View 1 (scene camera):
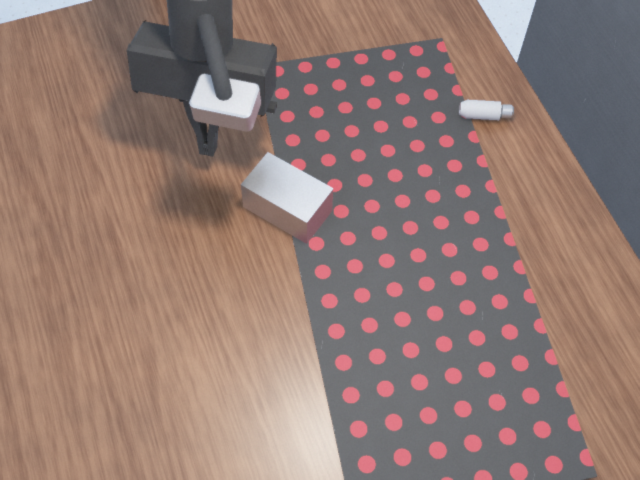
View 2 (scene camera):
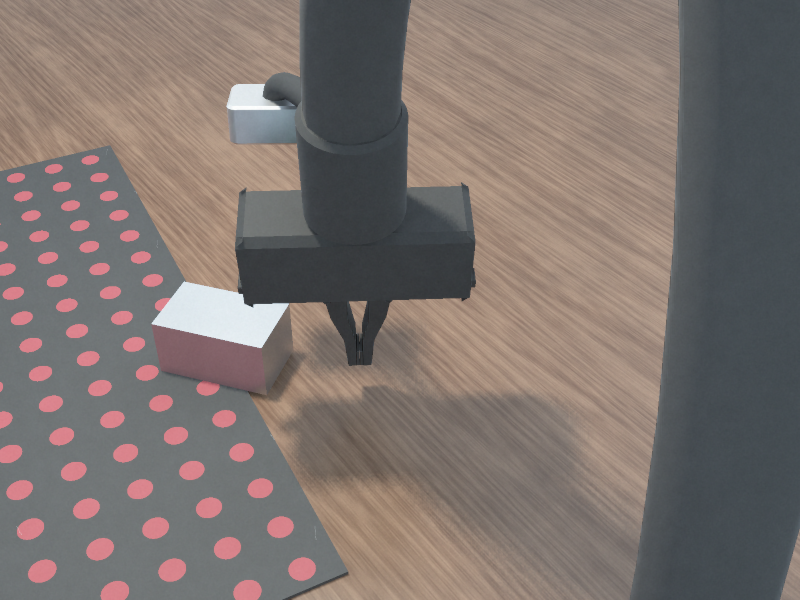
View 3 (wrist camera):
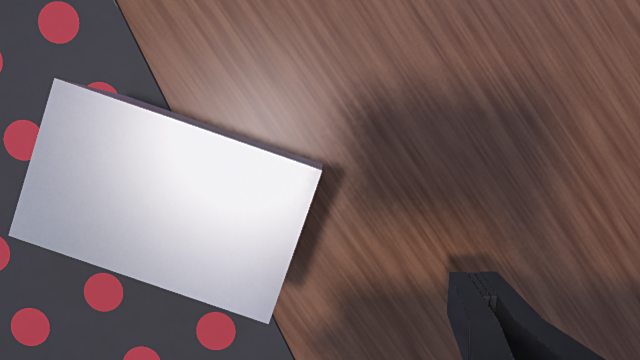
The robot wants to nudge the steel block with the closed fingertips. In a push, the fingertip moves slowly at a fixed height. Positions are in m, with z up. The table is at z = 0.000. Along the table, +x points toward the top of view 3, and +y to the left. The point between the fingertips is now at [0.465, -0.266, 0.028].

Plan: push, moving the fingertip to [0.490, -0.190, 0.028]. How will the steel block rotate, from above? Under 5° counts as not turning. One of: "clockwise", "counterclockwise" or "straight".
straight
